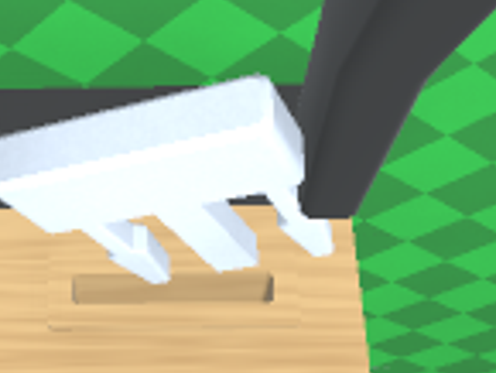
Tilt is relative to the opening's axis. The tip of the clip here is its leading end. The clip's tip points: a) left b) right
b

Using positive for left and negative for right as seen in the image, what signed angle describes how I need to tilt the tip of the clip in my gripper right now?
21.9°

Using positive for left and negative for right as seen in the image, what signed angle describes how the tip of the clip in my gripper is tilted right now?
-21.9°

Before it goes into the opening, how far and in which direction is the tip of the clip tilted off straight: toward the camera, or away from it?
9.6° away from the camera

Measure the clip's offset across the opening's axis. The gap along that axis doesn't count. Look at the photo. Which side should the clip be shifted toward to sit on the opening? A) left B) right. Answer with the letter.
A

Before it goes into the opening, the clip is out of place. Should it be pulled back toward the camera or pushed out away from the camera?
Pulled back
